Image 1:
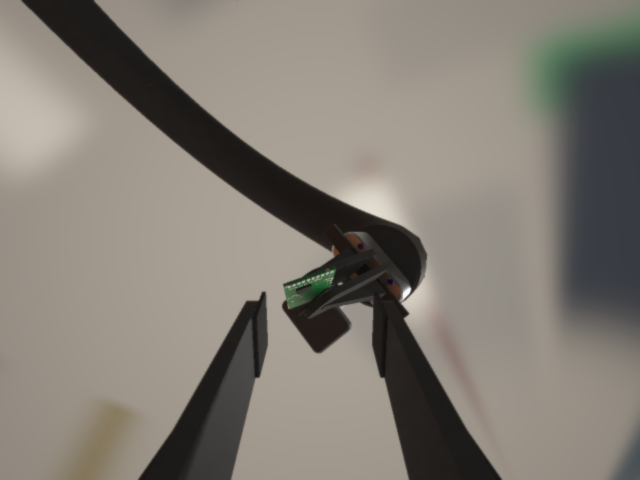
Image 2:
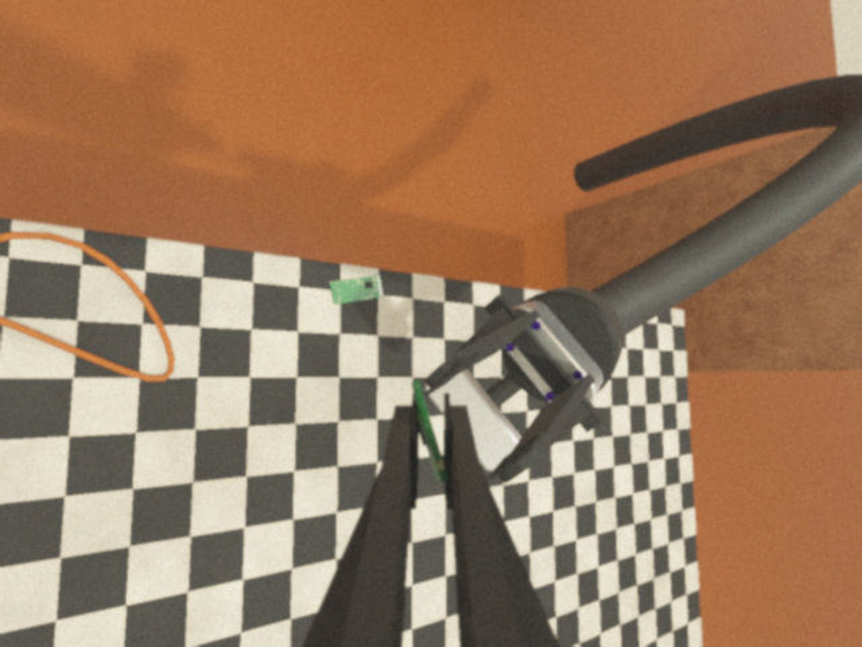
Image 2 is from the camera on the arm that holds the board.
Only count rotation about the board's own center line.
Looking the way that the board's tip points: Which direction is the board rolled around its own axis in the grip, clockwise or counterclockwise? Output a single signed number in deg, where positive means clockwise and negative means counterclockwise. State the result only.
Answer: -17
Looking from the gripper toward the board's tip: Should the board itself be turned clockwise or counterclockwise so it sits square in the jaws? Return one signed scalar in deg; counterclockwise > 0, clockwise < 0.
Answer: -17
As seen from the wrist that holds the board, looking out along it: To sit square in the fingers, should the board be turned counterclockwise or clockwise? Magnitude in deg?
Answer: clockwise, 17°
